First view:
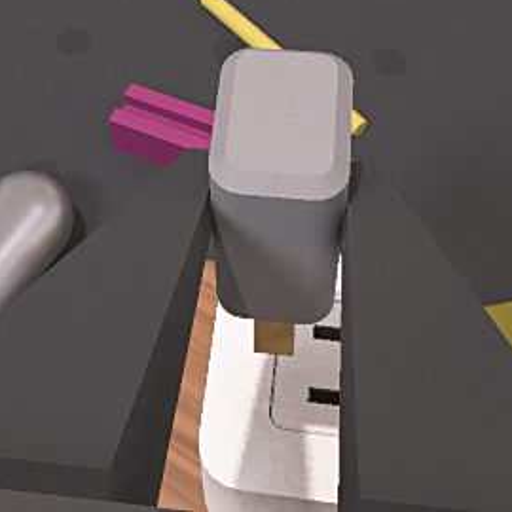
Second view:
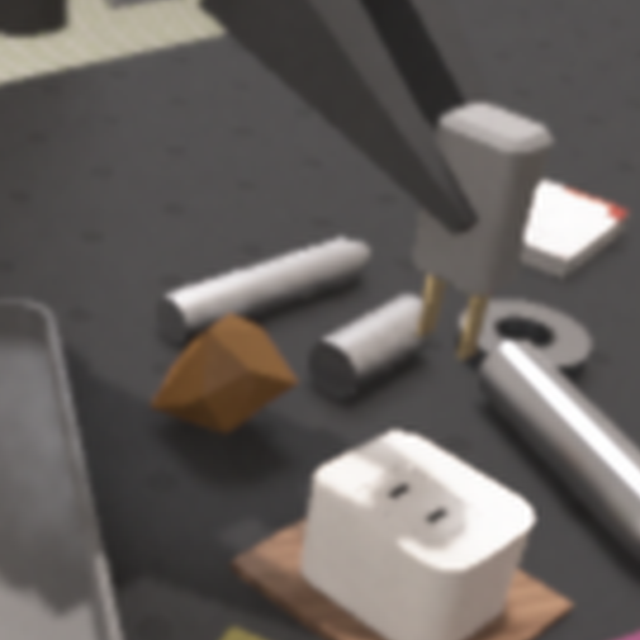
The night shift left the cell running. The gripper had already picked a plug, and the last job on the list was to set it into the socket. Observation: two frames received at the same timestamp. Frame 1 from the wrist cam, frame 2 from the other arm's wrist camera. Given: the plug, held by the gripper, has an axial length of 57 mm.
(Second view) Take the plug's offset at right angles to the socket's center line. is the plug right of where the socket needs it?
no
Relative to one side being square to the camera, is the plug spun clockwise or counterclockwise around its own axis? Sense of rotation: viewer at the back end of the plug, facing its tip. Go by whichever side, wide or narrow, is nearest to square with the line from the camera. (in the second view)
clockwise
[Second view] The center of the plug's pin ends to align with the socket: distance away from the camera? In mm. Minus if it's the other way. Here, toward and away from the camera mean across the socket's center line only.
-13
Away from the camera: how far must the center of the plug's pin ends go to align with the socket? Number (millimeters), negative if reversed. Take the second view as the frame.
-13
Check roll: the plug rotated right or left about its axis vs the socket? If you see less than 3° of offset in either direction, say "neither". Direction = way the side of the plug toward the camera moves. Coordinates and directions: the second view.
neither
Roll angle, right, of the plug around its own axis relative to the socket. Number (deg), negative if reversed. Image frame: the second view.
1.2
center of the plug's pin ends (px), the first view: (276, 313)
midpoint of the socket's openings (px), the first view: (330, 364)
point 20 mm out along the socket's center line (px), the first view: (336, 319)
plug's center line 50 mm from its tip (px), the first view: (282, 140)
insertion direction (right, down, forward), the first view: [0.03, 0.66, 0.75]
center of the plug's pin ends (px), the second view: (445, 344)
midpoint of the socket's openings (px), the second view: (417, 503)
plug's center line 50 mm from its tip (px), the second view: (491, 150)
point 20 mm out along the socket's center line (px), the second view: (433, 439)
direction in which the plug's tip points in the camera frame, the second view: [-0.10, 0.79, 0.60]
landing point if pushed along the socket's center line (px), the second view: (414, 472)
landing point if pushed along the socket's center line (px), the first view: (274, 404)
